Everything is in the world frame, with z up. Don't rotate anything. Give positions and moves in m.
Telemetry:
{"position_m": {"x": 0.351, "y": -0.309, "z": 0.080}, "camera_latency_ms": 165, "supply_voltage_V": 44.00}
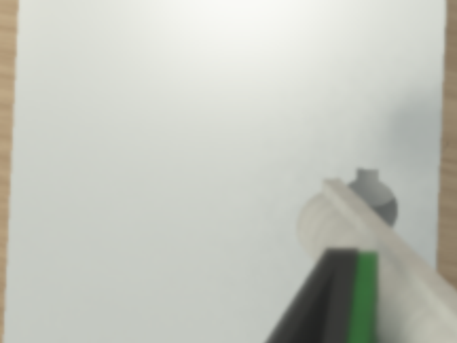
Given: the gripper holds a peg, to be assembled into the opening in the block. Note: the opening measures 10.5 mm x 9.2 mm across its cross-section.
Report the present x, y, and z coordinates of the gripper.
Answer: {"x": 0.351, "y": -0.309, "z": 0.080}

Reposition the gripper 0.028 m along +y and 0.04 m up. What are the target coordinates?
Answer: {"x": 0.351, "y": -0.281, "z": 0.120}
